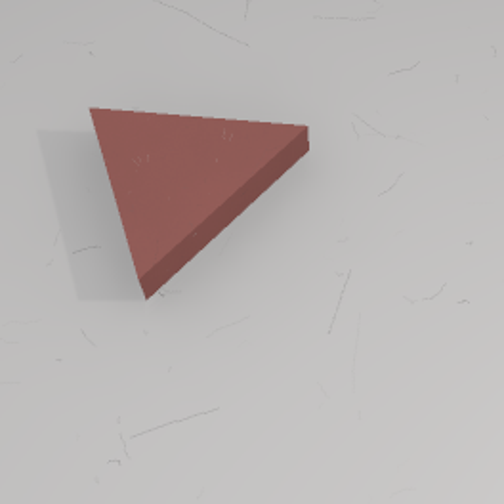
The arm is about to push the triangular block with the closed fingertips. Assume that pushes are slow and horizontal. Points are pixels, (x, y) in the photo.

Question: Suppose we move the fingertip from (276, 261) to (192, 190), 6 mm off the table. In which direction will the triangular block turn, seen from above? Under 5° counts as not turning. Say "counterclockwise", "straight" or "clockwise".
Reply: straight
